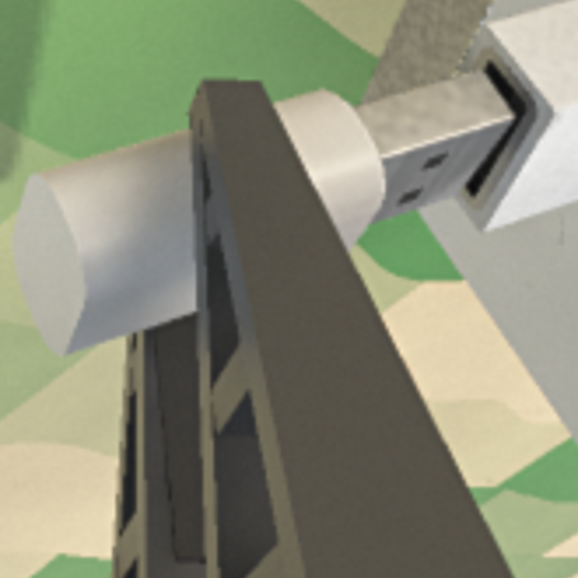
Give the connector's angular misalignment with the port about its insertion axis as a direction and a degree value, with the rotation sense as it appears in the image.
clockwise 5 deg
